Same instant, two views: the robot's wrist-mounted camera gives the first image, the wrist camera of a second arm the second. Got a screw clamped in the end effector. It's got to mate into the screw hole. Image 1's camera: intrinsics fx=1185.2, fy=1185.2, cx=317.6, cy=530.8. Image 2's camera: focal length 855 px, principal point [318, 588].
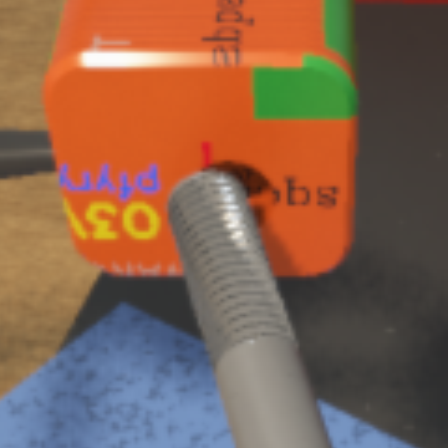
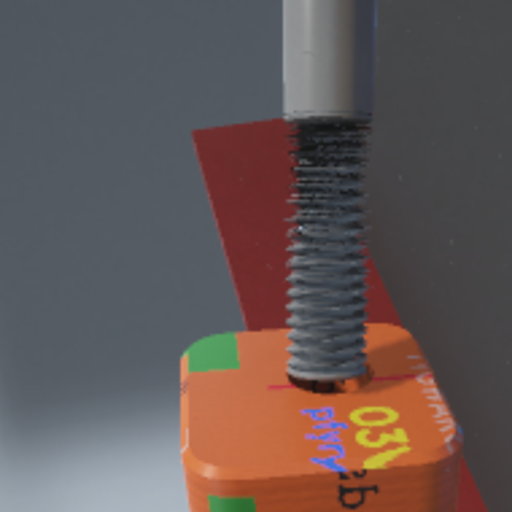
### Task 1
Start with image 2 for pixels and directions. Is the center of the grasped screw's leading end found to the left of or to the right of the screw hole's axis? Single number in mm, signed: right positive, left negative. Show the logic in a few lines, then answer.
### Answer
Tip at [327, 373], screw hole at [330, 373]
Gap along the axis ≈ 1.9 mm
Pushed straight in, it lands at [327, 385]
Its miss has a component of 3.4 px left
Scale that way ≈ 6.73 px/mm
Offset = 3.4 / 6.73 = 0.5 mm
Answer: -0.5
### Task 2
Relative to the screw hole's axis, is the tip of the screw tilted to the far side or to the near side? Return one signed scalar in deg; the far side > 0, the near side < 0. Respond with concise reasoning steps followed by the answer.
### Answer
If it were straight, the screw would be seen about 63° from end-on
It's seen about 79° from end-on
Its tail end leans 79 - 63 = 16° to the far side, so its tip points to the near side
Answer: -16
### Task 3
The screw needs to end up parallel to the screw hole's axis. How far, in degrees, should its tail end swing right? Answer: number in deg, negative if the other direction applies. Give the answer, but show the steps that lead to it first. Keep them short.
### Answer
Tip at [327, 373]
30 mm back along its center line: [328, 140]
If it were straight, that would be at [323, 147]
The difference has a component of 5.9 px right
At about 7.91 px/mm, that's 5.9 / 7.91 = 0.7 mm
Its tail end leans asin(0.7 / 30) = 1° that way, so its tip points left
Answer: -1
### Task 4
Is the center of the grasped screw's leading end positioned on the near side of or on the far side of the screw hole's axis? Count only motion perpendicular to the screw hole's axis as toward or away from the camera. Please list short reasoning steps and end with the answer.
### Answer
Image 2: tip at [327, 373], screw hole at [330, 373]
Image 1: tip at [205, 201], screw hole at [231, 198]
Let g be the gap along the axis, d the offset away from image 2's camera, and s the offset to the right in image 2
s ≈ -0.5 mm
In image 2 it looks 0.1 mm out along the axis: 0.89 g + 0.45 d = 0.1
In image 1 it looks -3.7 mm across the axis (right is positive): 1.0 d - 0.02 s = -3.7
Solving: g = 2.0 mm, d = -3.7 mm
Answer: near side
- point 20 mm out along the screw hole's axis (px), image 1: [224, 292]
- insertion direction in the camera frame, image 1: [0.00, -0.81, 0.59]
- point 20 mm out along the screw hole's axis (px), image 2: [328, 236]
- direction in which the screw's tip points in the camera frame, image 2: [0.00, 0.90, 0.43]
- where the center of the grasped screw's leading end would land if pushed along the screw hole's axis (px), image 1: [206, 193]
